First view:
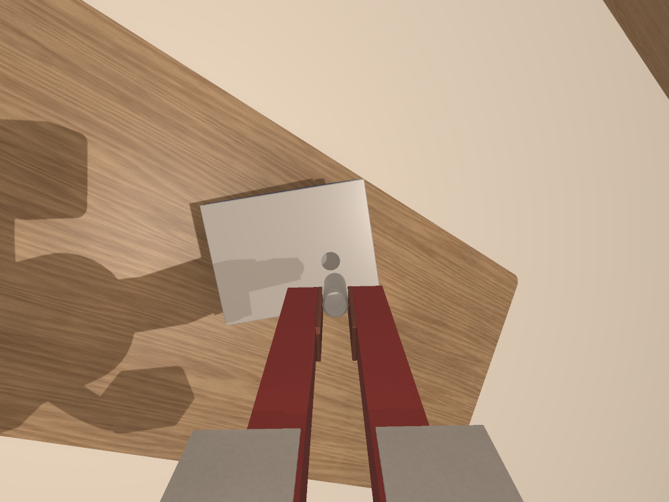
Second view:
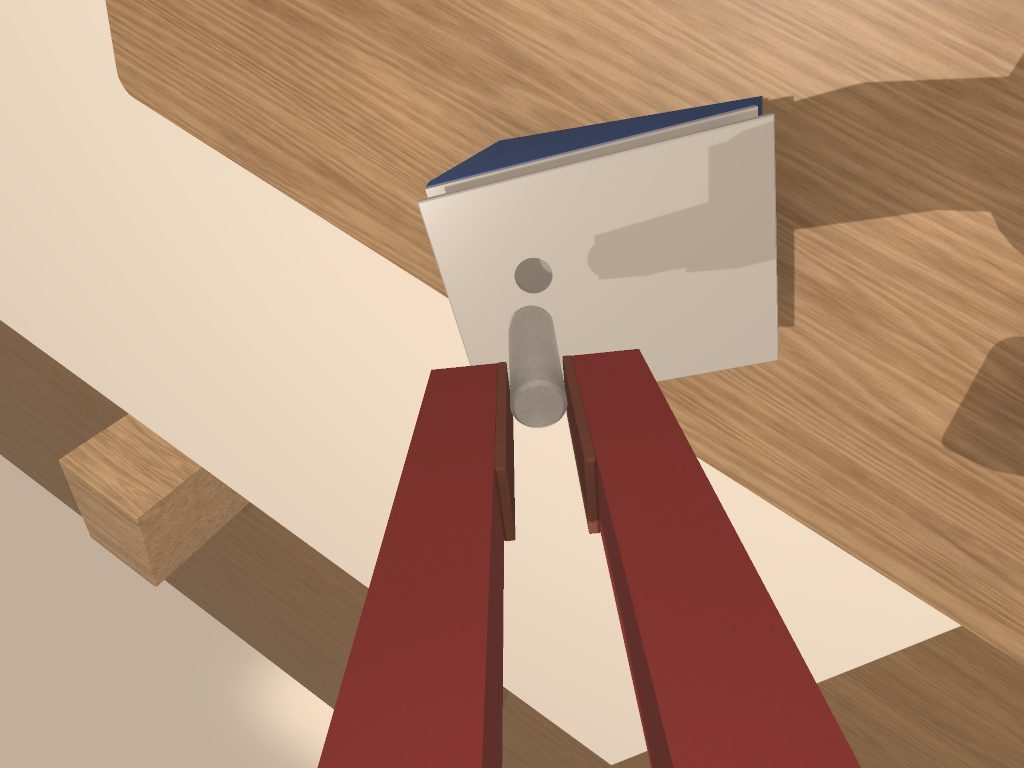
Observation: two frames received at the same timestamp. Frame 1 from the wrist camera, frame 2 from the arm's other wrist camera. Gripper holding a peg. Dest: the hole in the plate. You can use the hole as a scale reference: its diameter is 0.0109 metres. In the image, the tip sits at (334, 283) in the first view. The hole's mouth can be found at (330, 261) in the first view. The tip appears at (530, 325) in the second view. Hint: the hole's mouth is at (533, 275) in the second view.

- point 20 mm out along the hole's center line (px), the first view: (332, 268)
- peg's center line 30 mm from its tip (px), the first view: (335, 302)
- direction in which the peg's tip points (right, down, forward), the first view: [0.00, -0.18, 0.98]
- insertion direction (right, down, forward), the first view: [-0.06, -0.17, 0.98]
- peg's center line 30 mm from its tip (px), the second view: (537, 394)
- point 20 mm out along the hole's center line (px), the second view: (532, 305)
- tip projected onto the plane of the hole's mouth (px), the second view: (533, 265)
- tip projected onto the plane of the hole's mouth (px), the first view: (330, 266)

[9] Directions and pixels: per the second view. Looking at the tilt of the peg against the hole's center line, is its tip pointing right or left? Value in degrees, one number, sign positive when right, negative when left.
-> -4

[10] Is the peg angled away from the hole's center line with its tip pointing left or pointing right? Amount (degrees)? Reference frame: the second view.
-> left, 4°

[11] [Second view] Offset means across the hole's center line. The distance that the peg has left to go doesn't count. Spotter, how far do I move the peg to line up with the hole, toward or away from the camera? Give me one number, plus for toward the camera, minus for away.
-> -3.3 mm

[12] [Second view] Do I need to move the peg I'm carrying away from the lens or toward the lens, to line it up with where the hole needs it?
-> I need to move it away from the lens.

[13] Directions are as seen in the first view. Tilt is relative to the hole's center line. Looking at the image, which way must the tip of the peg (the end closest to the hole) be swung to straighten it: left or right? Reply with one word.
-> left

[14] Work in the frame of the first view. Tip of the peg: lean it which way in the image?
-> Left
